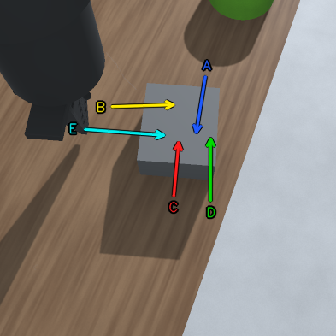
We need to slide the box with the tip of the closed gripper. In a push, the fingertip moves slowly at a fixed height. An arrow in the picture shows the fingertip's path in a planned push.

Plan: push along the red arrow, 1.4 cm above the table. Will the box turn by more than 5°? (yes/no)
no
